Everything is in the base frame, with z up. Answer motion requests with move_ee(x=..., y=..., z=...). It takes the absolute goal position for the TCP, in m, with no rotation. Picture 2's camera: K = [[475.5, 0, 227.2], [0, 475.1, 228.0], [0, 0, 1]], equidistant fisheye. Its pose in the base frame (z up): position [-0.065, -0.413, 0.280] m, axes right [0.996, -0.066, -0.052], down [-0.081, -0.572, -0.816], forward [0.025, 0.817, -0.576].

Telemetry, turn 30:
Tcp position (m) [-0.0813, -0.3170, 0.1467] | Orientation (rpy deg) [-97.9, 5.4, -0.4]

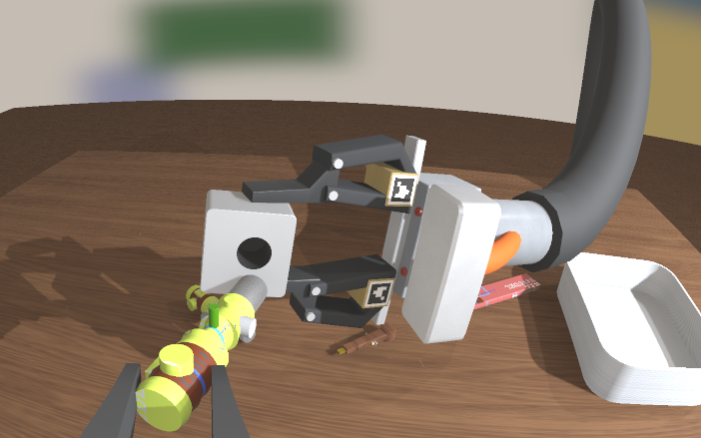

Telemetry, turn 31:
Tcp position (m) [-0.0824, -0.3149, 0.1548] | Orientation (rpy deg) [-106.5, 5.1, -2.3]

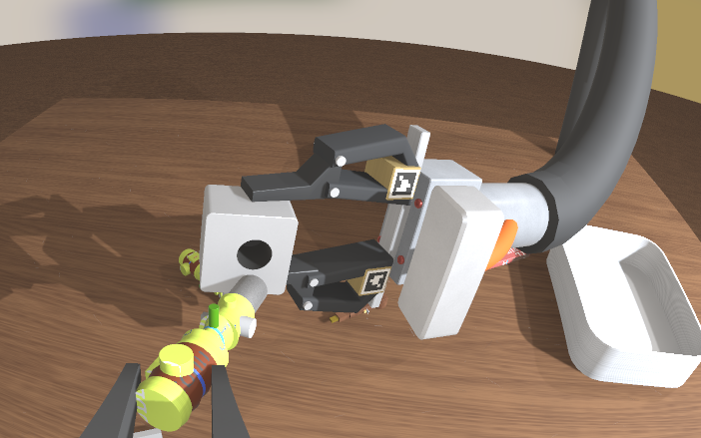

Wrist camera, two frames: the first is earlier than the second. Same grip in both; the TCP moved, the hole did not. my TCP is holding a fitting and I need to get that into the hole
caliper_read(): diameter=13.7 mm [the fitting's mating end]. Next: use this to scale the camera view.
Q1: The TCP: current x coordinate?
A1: -0.0824
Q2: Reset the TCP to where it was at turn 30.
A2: move_ee(x=-0.0813, y=-0.3170, z=0.1467)
